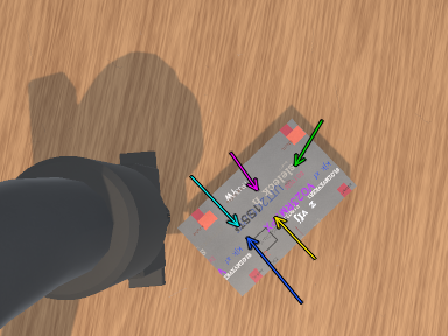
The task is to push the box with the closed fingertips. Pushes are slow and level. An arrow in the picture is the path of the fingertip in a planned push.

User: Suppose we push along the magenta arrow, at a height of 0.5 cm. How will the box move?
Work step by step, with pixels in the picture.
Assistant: The push goes from (230, 153) to (256, 189).
In the picture, it goes mostly down.
The center of mass is at (268, 206).
The push's line passes through the center of mass.
Pushing down, through the center of mass, slides it with almost no turn.
Answer: It slides along with almost no turn.
